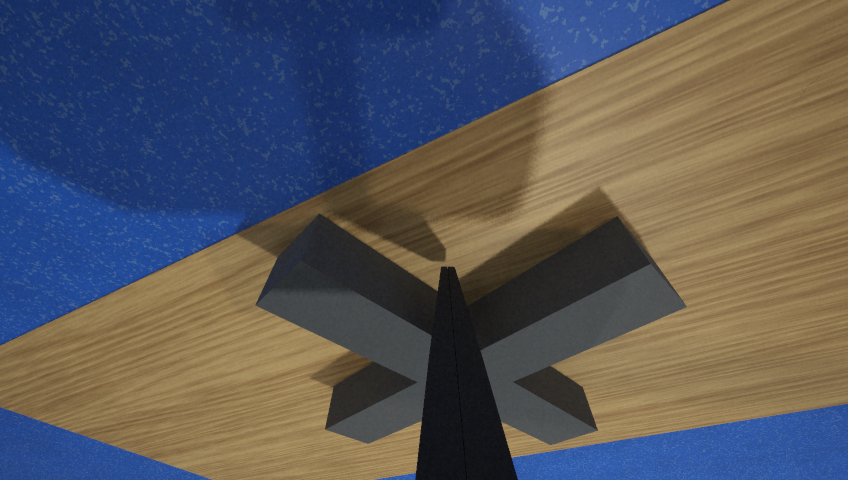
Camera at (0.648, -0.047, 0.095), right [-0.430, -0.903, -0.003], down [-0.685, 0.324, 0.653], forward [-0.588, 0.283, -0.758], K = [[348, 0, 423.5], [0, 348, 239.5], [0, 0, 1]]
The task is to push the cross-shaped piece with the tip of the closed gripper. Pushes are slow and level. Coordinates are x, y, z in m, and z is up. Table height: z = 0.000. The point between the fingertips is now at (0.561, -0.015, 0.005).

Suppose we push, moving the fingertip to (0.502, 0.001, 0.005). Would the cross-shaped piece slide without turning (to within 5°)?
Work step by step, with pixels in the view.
The push goes from (447, 271) to (464, 358).
In the view, it goes mostly down.
The center of mass is at (462, 357). Projected to the push's height, it's at (461, 344).
The push's line passes through the center of mass.
Pushing down, through the center of mass, slides it with almost no turn.
Answer: Yes.

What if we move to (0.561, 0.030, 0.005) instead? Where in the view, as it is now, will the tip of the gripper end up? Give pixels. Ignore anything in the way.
(345, 304)

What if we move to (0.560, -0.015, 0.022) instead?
(451, 310)

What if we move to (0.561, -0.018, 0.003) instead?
(455, 264)
